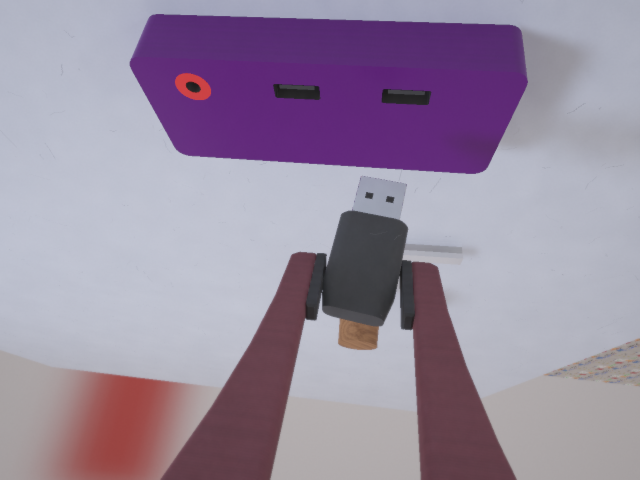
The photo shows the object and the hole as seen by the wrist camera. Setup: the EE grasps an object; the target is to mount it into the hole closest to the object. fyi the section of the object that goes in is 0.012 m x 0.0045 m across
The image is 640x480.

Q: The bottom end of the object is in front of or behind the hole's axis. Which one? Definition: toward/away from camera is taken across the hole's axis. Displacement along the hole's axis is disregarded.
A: Behind

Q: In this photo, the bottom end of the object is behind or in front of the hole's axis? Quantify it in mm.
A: Behind, 7.7 mm

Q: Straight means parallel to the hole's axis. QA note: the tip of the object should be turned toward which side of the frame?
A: Left

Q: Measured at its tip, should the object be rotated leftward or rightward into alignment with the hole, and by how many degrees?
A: Leftward, 8°

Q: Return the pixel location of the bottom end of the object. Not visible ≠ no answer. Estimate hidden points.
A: (383, 183)

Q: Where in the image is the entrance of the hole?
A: (405, 97)

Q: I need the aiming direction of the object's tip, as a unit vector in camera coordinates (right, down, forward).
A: [0.25, -0.87, 0.42]

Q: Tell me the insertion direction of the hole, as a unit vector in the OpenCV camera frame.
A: [0.12, -0.89, 0.44]

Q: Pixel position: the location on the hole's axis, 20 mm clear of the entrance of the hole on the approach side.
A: (403, 158)

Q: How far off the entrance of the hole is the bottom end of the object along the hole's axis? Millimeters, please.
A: 22.5 mm

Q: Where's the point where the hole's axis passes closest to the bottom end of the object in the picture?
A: (402, 166)

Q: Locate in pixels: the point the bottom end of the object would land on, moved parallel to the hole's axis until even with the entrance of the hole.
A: (387, 117)
